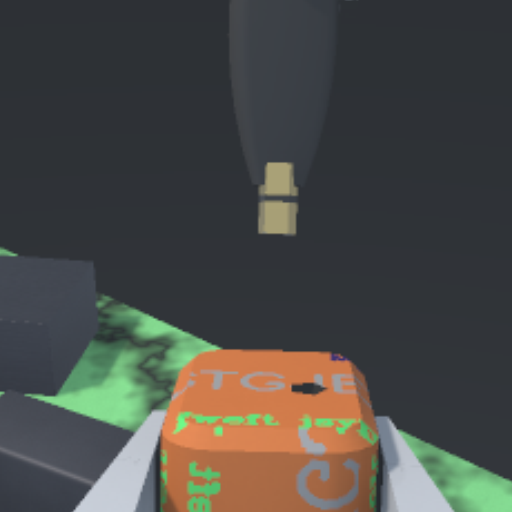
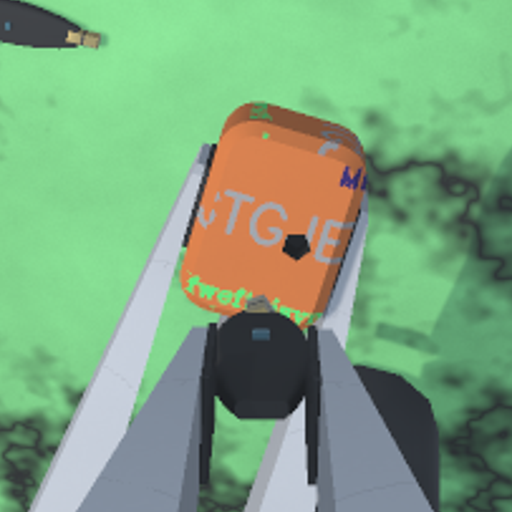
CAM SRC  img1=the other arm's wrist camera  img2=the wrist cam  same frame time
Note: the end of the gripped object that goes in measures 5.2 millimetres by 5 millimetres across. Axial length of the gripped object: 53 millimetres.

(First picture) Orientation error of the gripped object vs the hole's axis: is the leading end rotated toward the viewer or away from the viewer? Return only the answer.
Toward
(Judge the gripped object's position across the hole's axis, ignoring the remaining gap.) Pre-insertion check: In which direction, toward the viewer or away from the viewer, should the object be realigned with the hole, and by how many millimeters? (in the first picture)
Away from the viewer, 3.9 mm
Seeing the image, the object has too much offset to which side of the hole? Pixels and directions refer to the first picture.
The left
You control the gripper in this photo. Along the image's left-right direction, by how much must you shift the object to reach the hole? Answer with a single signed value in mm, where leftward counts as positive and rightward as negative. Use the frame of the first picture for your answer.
-5.1 mm
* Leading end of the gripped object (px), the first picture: (276, 233)
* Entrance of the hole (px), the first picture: (307, 388)
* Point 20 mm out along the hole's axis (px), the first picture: (312, 251)
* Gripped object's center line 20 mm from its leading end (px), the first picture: (281, 88)
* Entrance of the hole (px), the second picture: (296, 246)
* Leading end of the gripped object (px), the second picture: (258, 308)
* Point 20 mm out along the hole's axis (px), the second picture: (294, 289)
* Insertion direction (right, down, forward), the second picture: [-0.01, -0.29, 0.96]
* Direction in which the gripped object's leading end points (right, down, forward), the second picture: [-0.07, -0.11, 0.99]
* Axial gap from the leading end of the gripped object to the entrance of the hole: 23.1 mm
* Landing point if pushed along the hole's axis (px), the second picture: (264, 256)
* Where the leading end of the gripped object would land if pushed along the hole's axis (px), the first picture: (271, 396)
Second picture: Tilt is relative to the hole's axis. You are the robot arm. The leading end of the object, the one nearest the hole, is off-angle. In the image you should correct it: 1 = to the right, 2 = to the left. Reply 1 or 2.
1
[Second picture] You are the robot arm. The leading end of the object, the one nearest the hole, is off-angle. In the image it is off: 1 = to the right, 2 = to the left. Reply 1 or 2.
2
